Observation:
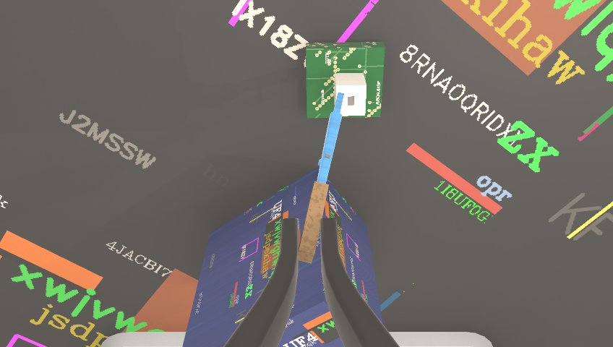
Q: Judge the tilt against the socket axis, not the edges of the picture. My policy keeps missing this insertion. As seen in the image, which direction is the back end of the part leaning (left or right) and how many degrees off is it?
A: Left, 14 degrees

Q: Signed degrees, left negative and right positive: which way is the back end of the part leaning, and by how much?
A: -14°

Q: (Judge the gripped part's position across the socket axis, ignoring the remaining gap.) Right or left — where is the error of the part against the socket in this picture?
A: Left

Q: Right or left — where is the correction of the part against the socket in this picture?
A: Right

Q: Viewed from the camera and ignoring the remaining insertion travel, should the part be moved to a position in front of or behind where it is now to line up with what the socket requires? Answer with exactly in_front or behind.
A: behind

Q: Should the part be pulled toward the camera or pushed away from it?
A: pushed

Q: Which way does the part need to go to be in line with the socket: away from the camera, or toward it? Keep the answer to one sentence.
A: It needs to go away from the camera.

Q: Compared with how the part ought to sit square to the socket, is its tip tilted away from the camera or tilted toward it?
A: Toward it
